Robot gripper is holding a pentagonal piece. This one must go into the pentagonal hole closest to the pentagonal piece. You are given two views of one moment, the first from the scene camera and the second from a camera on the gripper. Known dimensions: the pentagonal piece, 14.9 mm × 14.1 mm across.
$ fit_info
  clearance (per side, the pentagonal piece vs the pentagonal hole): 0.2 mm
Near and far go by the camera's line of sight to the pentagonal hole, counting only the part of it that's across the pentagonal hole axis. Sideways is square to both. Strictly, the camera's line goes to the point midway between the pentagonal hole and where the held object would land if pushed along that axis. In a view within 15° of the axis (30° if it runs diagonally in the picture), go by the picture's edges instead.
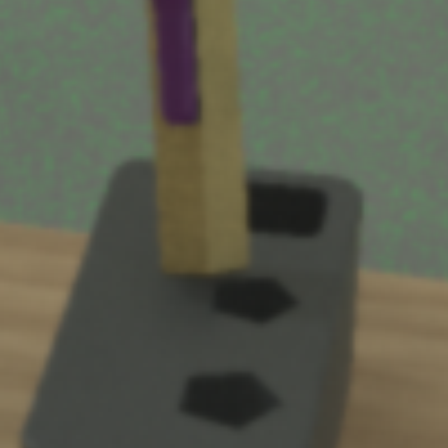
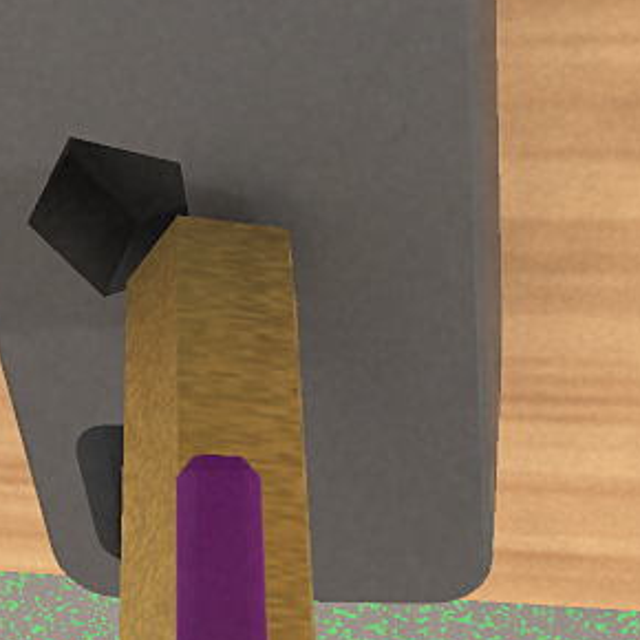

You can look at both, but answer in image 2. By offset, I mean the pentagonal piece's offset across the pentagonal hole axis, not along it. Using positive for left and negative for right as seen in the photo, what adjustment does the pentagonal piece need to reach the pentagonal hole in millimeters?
+9.7 mm
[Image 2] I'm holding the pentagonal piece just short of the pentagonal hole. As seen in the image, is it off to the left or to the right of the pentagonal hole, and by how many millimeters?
To the right, 9.7 mm
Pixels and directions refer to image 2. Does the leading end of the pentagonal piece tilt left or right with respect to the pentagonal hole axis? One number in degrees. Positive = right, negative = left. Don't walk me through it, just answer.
-17
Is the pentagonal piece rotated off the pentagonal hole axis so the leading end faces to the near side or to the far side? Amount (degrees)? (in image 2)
14° to the near side
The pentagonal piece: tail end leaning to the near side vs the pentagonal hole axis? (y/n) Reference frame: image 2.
no
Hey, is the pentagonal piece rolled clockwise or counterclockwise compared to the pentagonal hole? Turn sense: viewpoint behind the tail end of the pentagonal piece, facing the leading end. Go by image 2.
clockwise
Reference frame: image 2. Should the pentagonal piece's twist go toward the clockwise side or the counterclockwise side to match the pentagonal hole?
counterclockwise
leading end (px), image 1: [204, 270]
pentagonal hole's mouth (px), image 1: [253, 299]
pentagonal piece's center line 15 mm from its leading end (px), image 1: [199, 182]
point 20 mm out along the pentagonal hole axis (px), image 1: [257, 196]
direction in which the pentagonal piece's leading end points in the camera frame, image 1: [0.06, 0.98, 0.18]
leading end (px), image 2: [217, 266]
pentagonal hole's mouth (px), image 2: [115, 218]
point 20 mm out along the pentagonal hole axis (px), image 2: [53, 343]
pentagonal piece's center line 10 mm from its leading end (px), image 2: [219, 360]
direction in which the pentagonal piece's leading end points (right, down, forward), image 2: [0.00, -0.85, 0.52]
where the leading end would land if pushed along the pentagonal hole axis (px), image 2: [222, 253]
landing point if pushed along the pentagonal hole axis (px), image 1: [203, 282]
